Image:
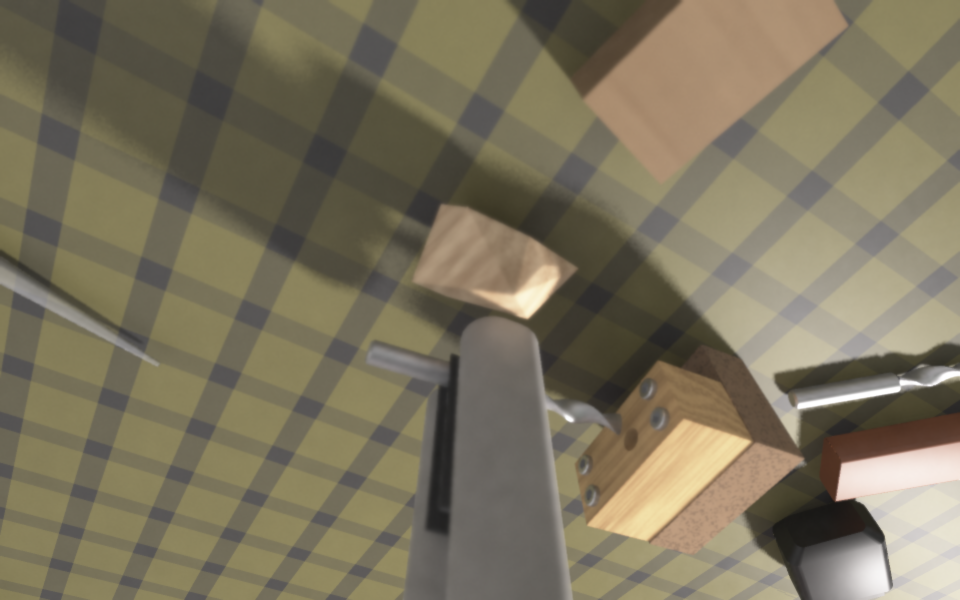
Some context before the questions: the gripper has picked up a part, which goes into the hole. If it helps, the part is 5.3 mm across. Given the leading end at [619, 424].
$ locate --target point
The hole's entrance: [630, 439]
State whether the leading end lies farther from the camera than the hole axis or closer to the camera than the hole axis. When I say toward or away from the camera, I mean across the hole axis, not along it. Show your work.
Leading end at [619, 424], hole at [630, 439]
Gap along the axis ≈ 2.5 mm
Pushed straight in, it lands at [627, 427]
Its miss has a component of 5.8 px farther from the camera
Scale that way ≈ 2.36 px/mm
Offset = 5.8 / 2.36 = 2.5 mm
Answer: farther
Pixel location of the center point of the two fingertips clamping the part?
[480, 375]
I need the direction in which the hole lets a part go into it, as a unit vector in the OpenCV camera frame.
[0.91, 0.33, 0.25]
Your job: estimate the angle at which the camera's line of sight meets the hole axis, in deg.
57
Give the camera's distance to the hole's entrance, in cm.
13.7 cm
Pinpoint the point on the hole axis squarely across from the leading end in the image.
[621, 436]
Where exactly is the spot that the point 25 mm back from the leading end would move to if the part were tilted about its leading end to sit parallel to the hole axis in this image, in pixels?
[526, 395]
